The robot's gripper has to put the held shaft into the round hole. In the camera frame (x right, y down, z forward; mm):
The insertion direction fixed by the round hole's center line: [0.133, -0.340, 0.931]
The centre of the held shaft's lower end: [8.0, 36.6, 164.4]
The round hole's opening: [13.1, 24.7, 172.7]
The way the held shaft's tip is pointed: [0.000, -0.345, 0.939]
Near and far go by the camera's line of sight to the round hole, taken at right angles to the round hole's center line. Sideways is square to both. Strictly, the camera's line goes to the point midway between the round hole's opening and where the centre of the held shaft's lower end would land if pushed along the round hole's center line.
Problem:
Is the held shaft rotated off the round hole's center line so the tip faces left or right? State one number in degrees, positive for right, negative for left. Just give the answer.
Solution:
-7.6

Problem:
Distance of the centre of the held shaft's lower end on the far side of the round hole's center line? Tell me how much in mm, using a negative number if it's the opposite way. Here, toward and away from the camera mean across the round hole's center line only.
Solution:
+8.6

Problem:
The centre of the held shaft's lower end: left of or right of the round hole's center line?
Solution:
Left
